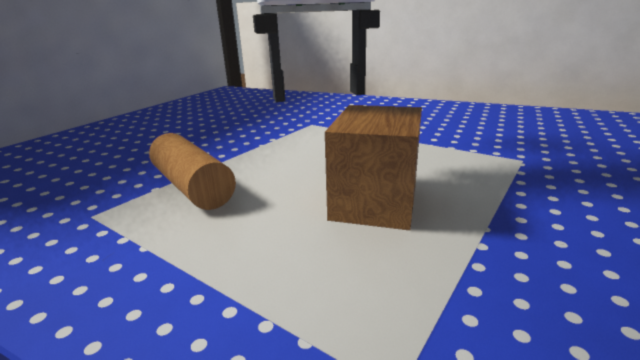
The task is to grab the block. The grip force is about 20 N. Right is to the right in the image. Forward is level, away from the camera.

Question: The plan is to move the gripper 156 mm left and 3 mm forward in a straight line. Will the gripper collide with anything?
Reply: No
